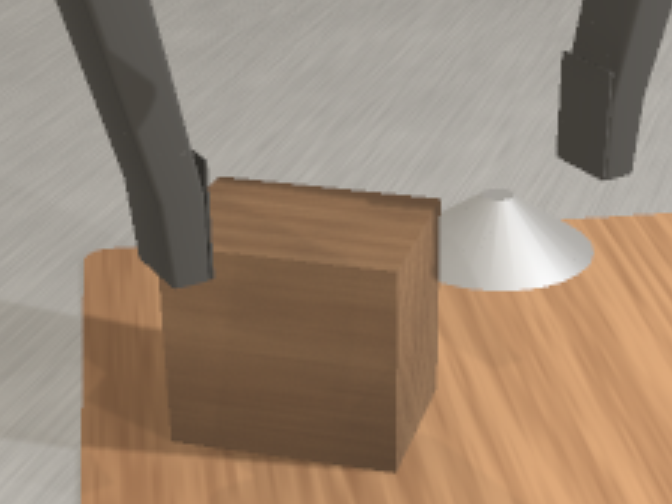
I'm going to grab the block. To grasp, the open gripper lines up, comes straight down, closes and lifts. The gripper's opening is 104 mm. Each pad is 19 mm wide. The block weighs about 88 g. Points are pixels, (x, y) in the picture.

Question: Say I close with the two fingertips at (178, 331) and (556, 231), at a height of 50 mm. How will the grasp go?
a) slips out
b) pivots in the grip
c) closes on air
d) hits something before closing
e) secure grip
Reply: a
